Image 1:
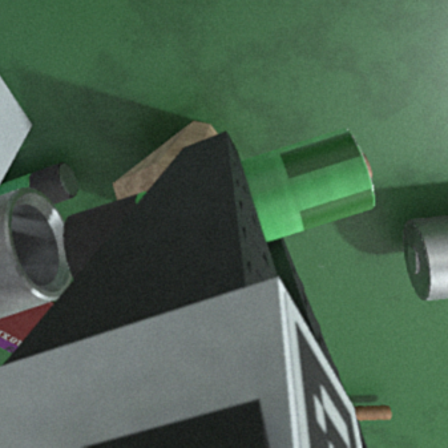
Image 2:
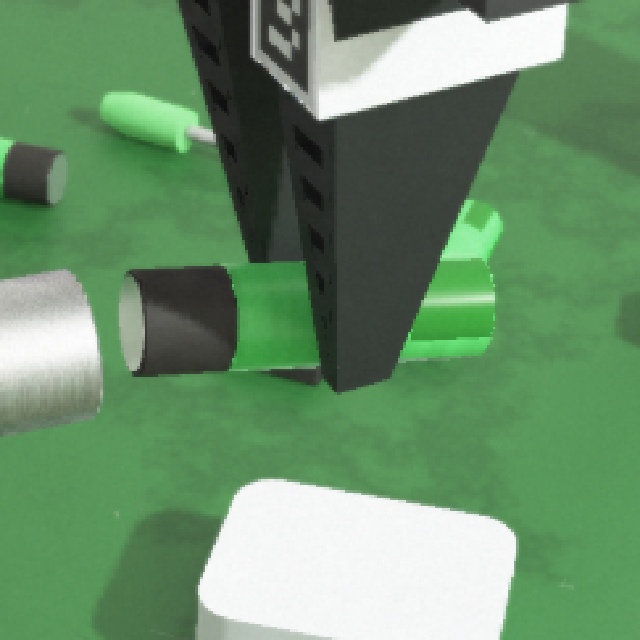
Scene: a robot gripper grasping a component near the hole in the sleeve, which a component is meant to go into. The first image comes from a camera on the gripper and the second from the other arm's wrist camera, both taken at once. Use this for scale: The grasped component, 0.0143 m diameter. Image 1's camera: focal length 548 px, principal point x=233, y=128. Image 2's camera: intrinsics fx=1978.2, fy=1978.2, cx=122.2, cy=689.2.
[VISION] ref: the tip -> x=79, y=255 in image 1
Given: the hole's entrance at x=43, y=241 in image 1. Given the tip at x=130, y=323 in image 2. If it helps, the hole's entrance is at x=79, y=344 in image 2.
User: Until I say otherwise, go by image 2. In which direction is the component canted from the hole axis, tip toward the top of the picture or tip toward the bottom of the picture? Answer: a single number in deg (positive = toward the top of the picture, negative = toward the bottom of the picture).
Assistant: 7

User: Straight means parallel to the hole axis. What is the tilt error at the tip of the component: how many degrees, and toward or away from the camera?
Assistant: 2° away from the camera

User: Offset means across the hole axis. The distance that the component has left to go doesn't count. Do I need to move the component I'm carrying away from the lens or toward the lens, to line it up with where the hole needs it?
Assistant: I need to move it away from the lens.

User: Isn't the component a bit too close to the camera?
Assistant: Yes
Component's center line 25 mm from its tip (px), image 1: x=219, y=211
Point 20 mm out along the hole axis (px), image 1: x=147, y=205
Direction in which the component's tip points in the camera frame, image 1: [-0.95, 0.30, 0.01]
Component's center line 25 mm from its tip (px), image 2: x=306, y=314
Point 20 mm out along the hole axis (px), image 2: x=217, y=318
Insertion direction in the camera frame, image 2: [-0.94, 0.22, -0.25]
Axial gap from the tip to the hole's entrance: 6.4 mm
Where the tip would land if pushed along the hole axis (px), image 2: x=85, y=331
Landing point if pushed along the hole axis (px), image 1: x=46, y=267

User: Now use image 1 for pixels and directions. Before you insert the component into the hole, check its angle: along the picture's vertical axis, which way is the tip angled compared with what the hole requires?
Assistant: Up

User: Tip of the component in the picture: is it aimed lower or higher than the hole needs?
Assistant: higher

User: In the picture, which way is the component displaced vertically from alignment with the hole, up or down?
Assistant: Down

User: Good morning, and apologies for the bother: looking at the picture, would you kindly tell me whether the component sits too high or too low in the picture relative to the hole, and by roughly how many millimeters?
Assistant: Too low, by 4.4 mm
